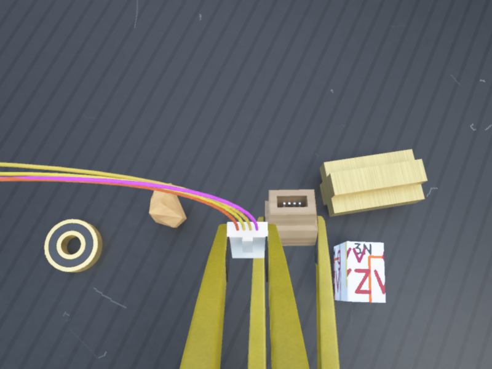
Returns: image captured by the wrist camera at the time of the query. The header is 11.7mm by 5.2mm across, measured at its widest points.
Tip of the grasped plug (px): [248, 252]
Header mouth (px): [292, 201]
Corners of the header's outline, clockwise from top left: [276, 195], [307, 195], [307, 207], [277, 207]
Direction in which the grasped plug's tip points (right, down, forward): [0.01, 0.48, 0.88]
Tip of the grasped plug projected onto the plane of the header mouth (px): [248, 257]
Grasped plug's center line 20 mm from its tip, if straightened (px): [246, 224]
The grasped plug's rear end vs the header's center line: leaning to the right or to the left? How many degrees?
Right, 1°
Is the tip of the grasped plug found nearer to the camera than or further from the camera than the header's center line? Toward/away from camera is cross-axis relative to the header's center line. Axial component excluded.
Nearer
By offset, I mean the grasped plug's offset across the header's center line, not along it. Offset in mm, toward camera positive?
23.9 mm
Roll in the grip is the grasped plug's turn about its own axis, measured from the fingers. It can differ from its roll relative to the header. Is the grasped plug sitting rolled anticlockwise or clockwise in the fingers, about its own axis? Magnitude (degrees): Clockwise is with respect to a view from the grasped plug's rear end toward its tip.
0°
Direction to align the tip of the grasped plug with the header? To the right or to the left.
Right
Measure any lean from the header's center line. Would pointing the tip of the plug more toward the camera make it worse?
No
